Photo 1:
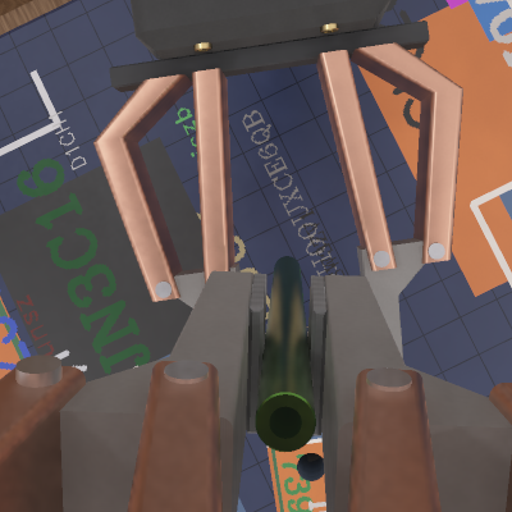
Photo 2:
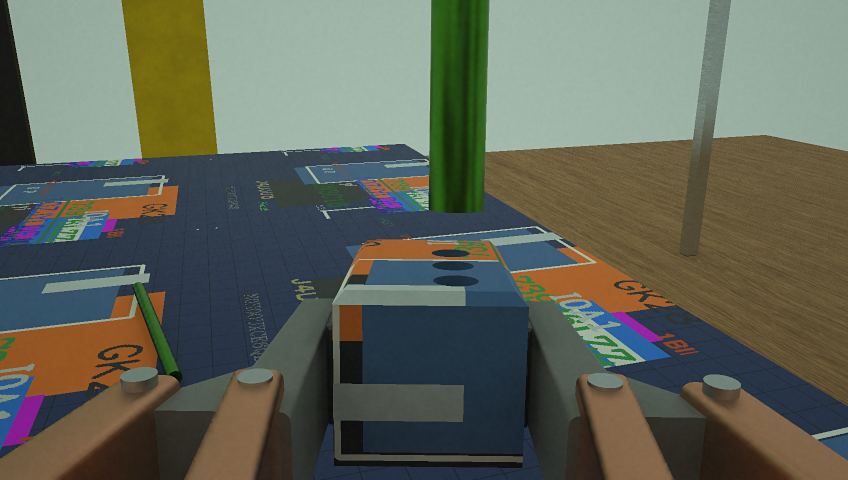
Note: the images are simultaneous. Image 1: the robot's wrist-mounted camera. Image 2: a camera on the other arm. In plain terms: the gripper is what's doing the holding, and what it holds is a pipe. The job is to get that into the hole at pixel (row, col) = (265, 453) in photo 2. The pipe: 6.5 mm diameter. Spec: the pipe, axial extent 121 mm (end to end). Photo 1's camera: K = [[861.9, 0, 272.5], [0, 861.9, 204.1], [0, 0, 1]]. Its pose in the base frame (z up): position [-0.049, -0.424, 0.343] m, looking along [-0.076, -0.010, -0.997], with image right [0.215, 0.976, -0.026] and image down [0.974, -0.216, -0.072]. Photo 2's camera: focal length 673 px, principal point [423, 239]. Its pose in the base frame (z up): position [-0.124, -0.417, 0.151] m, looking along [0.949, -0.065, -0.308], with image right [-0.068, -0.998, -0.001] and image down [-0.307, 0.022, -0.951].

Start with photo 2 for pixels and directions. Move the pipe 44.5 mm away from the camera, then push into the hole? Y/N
Yes. It's already straight, so go ahead.
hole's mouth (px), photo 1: [305, 424]
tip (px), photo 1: [287, 269]
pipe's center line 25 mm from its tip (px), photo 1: [287, 284]
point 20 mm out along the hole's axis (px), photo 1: [306, 450]
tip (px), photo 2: [456, 209]
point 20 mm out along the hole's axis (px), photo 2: [455, 157]
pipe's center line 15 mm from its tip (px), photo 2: [458, 77]
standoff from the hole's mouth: 16.7 mm
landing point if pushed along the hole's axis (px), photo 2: [453, 345]
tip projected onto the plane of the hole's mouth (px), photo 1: [287, 260]
